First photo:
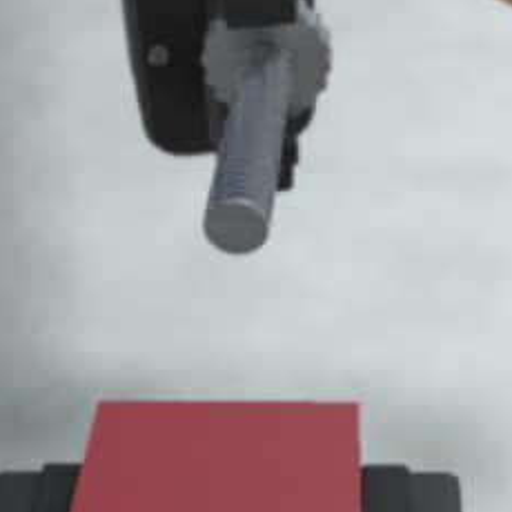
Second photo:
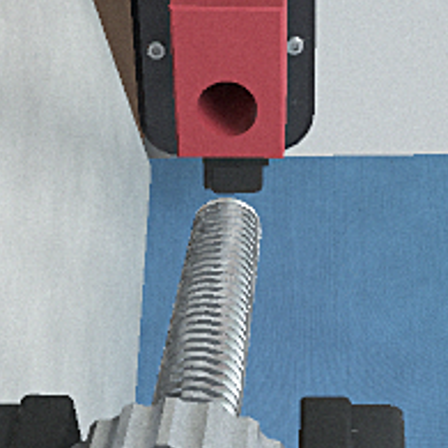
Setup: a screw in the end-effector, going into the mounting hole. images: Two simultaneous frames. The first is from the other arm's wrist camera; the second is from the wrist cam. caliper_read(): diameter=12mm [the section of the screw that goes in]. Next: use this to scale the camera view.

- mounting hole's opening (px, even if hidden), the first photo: [195, 459]
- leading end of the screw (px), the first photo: [235, 229]
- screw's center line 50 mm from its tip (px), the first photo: [260, 95]
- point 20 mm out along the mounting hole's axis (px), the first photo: [209, 361]
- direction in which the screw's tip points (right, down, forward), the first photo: [-0.02, 0.60, -0.80]
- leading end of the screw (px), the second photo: [227, 226]
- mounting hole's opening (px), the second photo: [227, 109]
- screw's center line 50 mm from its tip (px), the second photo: [195, 414]
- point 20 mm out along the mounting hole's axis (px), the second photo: [220, 153]
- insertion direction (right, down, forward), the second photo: [-0.01, -0.49, 0.87]
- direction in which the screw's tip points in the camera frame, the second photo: [0.01, -0.46, 0.89]
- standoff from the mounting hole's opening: 50 mm
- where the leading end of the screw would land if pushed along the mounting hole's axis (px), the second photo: [242, 101]
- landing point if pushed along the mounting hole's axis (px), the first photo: [207, 443]
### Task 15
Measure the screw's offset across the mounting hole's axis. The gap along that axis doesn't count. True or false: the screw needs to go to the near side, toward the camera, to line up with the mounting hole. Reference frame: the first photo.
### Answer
False
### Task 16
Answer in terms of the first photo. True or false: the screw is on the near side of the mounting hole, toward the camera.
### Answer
True
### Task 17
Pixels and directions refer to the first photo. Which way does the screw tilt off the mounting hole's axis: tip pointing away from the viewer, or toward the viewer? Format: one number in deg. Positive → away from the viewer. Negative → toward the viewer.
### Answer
-1
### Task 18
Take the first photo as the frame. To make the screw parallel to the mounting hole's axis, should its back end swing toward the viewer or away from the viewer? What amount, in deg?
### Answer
toward, 1 degree
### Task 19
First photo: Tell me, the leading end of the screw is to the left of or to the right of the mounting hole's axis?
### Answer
right
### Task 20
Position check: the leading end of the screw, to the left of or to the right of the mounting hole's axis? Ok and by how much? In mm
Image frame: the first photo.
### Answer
right, 1 mm
